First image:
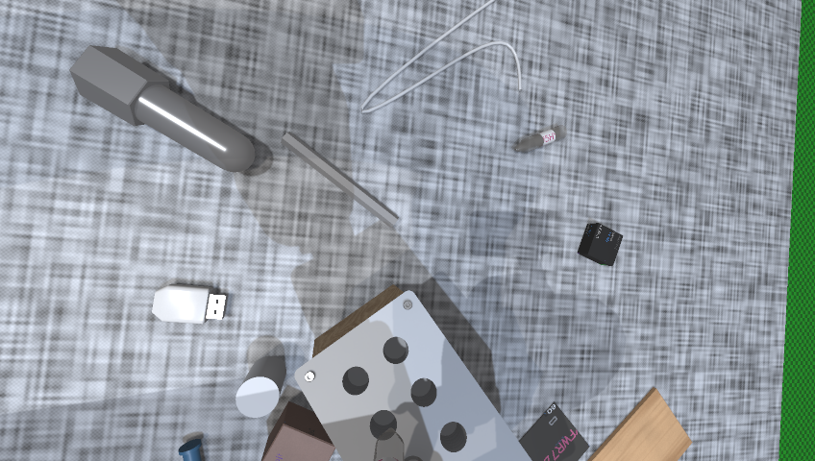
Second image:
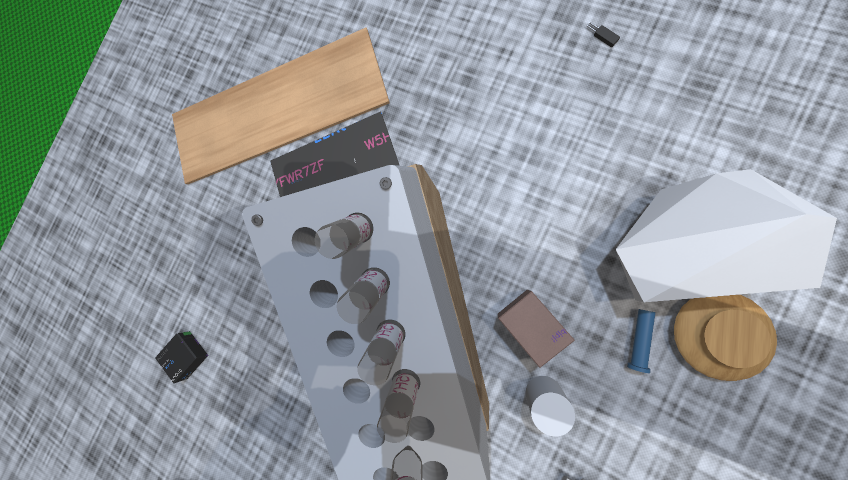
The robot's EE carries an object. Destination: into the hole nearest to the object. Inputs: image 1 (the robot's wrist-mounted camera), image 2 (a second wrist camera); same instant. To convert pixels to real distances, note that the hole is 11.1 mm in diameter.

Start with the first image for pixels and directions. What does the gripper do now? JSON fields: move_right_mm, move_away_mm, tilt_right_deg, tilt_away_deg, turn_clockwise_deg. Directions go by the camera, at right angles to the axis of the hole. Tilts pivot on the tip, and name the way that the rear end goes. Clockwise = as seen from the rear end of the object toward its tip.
{"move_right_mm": -2.9, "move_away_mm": 0.8, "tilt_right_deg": 3, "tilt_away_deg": -14, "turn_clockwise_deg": 0}
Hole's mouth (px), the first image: (383, 425)
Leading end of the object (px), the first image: (390, 431)
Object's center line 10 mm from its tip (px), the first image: (389, 448)
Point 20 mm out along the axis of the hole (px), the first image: (382, 442)
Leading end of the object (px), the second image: (408, 449)
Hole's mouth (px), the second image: (420, 428)
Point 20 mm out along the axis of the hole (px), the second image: (412, 472)
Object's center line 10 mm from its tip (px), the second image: (407, 467)
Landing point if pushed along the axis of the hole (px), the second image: (412, 427)
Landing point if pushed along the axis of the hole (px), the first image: (390, 422)

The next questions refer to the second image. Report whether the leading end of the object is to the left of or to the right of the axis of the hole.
Left

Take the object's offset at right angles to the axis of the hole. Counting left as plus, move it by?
-3.0 mm
